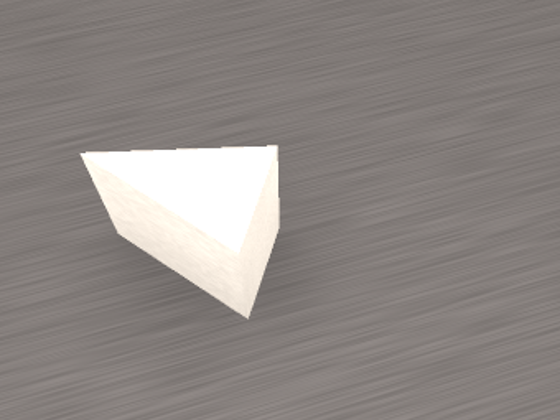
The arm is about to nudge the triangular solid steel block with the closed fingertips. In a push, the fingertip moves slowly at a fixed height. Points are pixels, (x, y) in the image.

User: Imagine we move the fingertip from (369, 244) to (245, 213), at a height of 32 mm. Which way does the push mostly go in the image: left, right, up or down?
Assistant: left

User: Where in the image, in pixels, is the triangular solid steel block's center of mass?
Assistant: (207, 224)

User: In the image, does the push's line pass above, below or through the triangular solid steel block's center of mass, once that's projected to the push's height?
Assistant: Through it

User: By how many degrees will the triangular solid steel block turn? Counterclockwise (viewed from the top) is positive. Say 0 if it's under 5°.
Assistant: 0
